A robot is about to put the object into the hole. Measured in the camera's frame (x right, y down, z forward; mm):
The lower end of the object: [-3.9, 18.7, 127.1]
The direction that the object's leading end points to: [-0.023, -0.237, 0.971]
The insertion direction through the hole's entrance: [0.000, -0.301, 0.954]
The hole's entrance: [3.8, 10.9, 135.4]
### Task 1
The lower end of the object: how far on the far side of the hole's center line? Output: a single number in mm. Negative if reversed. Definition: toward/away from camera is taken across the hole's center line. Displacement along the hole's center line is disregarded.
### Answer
5
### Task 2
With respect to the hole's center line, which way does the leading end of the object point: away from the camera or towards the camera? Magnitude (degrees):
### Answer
Away, 4 deg
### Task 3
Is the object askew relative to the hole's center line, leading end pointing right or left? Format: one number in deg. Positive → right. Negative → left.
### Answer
-1
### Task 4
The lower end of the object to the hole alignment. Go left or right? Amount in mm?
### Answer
Right, 8 mm
